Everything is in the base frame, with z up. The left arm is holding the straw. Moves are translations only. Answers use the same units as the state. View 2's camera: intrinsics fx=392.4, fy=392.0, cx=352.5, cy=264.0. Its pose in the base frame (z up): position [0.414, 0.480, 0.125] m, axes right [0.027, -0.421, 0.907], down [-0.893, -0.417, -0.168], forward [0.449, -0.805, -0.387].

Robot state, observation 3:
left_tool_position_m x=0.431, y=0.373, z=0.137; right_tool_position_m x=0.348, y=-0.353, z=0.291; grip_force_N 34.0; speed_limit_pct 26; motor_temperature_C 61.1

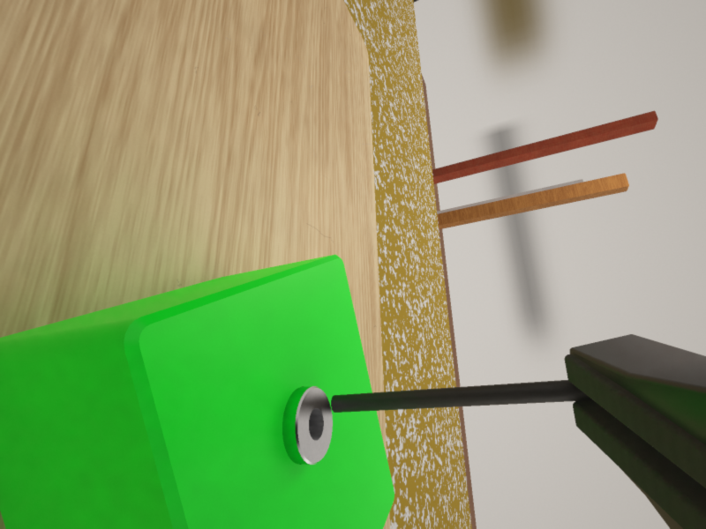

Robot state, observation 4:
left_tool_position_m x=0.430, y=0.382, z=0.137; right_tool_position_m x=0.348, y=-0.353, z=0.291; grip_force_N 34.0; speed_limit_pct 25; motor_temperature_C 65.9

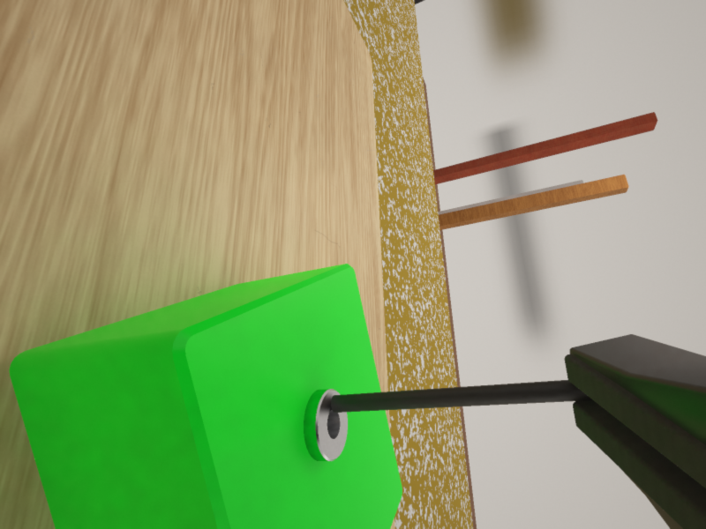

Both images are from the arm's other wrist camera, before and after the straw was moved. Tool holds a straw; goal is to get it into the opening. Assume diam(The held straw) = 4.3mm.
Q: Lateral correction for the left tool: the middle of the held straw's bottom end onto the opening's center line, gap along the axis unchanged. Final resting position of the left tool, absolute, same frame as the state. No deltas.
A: x=0.425, y=0.382, z=0.137
